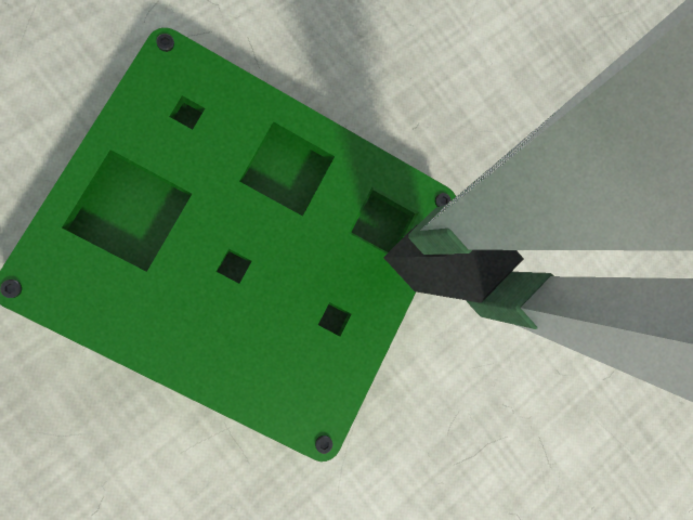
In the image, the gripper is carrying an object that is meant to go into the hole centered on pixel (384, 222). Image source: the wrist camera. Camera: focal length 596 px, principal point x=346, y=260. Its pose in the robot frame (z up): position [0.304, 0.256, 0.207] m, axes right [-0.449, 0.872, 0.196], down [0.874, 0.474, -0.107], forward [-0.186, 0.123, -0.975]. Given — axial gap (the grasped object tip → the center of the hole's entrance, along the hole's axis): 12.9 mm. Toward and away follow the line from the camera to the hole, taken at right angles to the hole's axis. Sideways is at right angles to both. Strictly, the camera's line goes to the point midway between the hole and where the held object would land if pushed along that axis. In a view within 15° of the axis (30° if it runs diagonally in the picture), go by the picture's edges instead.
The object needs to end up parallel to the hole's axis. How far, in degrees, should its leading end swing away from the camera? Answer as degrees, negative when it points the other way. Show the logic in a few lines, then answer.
Leading end at x=414, y=258
50 mm back along its center line: x=482, y=257
If it were straight, that would be at x=482, y=234
The difference has a component of 9.9 px nearer to the camera
At about 4.11 px/mm, that's 9.9 / 4.11 = 2.4 mm
Its back end leans asin(2.4 / 50) = 3° that way, so its leading end points further from the camera
Answer: -3
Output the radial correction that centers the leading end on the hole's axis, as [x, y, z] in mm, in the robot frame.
[-8.9, -11.5, 0.0]
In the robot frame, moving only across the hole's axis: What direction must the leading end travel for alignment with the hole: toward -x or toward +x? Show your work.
Move toward the bottom of the picture ≈ -14.6 mm, along [0.58, 0.81, 0.00]
Move further from the camera ≈ 0.5 mm, along [-0.81, 0.58, 0.00]
x: -14.6 × 0.58 + 0.5 × -0.81 = -8.9 mm
Answer: -x
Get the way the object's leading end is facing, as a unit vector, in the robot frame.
[-0.09, -0.05, -0.99]
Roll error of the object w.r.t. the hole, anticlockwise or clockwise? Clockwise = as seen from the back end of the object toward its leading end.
clockwise
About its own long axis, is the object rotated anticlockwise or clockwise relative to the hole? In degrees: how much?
18 deg clockwise
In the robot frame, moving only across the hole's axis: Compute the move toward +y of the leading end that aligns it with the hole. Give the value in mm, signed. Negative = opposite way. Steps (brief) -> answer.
Move toward the bottom of the picture ≈ -14.6 mm, along [0.58, 0.81, 0.00]
Move further from the camera ≈ 0.5 mm, along [-0.81, 0.58, 0.00]
y: -14.6 × 0.81 + 0.5 × 0.58 = -11.5 mm
Answer: -11.5
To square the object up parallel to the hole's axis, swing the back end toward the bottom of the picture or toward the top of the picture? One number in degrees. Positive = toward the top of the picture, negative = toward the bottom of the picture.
5
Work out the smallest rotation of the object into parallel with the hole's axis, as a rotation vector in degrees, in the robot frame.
[3, -5, 0]
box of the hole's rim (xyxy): [351, 189, 415, 255]
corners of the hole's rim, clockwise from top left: x=373, y=189, x=415, y=213, x=394, y=255, x=351, y=231
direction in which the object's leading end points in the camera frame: [-0.19, 0.00, 0.98]
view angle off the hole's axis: 18 deg
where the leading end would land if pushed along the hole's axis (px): x=402, y=262
